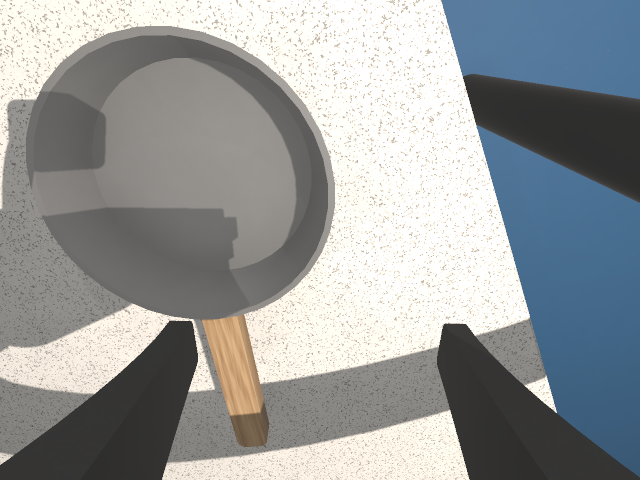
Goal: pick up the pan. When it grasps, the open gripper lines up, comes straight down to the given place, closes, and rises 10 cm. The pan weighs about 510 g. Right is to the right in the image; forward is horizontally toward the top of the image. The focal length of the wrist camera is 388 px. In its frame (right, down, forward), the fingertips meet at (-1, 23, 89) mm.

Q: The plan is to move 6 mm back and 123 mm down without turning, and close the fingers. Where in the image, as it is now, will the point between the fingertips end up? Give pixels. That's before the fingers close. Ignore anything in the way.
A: (320, 191)

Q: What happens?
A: It swings in the fingers, since they grip too far from its center of mass.

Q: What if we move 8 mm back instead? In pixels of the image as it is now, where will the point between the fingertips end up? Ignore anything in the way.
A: (318, 369)

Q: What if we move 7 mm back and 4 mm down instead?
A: (317, 351)
